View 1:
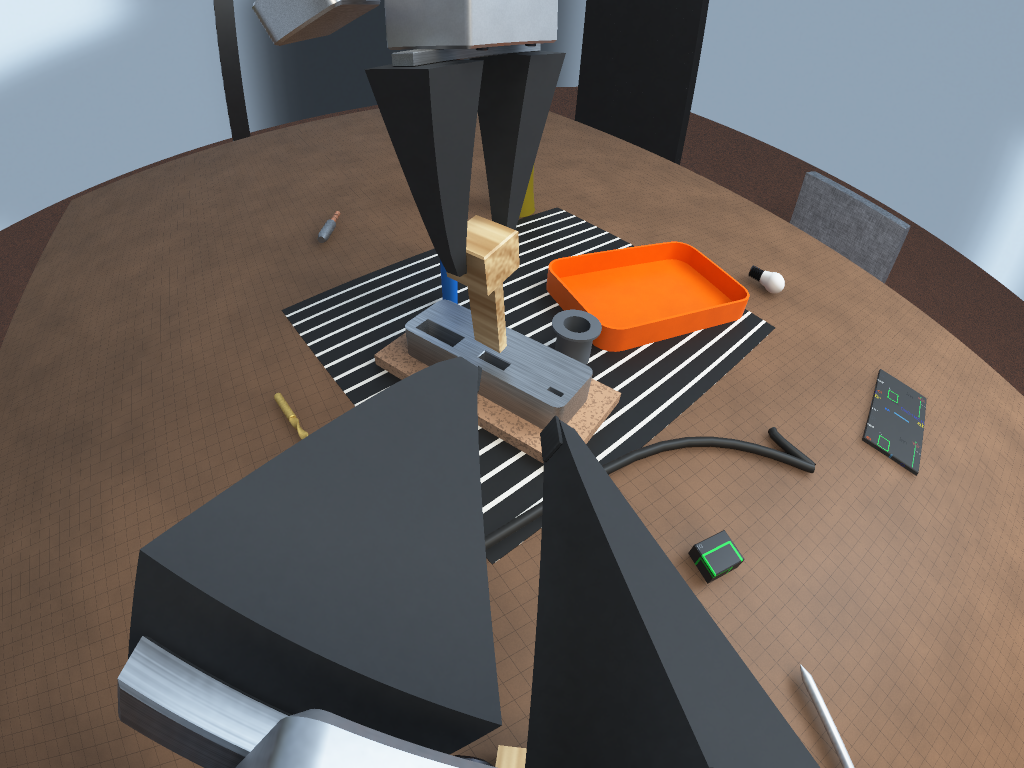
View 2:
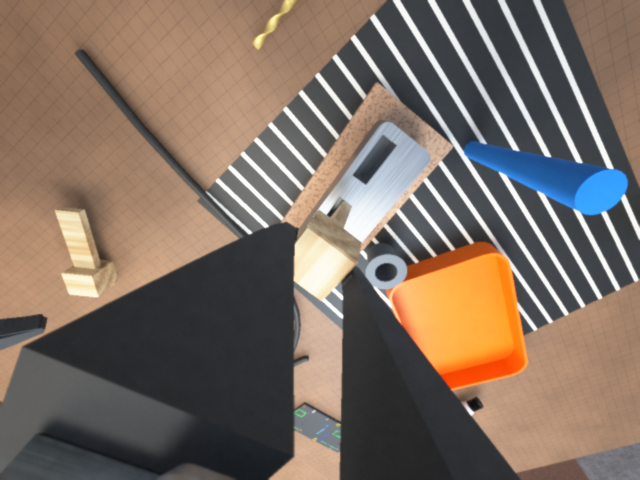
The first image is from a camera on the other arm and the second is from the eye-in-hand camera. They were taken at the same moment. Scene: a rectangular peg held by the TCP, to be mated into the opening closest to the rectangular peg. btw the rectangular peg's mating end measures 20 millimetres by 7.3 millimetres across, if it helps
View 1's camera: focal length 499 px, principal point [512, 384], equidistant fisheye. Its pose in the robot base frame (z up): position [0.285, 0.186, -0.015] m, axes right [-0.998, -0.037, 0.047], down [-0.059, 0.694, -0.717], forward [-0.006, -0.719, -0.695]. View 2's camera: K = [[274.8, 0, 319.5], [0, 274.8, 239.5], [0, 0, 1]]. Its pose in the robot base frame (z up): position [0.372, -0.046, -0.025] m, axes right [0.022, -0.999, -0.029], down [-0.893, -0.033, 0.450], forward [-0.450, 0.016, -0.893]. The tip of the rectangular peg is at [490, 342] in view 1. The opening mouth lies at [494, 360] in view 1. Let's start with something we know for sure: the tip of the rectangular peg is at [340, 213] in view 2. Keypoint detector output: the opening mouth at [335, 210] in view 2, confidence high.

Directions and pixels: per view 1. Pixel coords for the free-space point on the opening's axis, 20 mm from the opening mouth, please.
[494, 335]

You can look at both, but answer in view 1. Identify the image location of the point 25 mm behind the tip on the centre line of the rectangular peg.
[487, 315]

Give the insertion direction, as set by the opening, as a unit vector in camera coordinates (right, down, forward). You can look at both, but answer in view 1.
[-0.05, 0.72, 0.70]

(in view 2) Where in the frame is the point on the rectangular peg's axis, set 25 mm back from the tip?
[334, 224]

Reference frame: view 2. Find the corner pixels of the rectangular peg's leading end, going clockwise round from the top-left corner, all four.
[344, 199], [352, 206], [335, 226], [328, 220]

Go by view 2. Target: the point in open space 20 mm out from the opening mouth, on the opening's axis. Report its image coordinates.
[336, 220]

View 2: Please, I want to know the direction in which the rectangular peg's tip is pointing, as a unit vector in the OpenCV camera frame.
[0.20, -0.37, 0.91]

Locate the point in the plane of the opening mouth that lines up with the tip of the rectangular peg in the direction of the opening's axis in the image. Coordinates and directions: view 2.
[339, 207]

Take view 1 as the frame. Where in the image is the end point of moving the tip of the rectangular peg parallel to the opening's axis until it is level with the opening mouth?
[490, 357]

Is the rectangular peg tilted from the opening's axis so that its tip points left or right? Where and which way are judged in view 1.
right

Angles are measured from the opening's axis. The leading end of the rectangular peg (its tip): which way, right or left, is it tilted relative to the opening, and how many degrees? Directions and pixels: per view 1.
Right, 5°

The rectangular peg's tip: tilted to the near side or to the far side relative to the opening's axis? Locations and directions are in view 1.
far side

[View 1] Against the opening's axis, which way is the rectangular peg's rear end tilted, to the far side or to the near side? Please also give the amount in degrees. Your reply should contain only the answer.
10° to the near side

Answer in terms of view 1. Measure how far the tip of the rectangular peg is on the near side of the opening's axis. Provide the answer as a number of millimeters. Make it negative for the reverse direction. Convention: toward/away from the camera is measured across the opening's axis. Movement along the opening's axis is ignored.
-2.9

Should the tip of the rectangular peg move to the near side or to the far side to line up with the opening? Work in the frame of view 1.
near side

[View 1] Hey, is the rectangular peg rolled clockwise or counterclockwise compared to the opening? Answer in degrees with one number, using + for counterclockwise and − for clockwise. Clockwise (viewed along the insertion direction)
-1

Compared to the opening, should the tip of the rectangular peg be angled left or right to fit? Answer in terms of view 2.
Left.
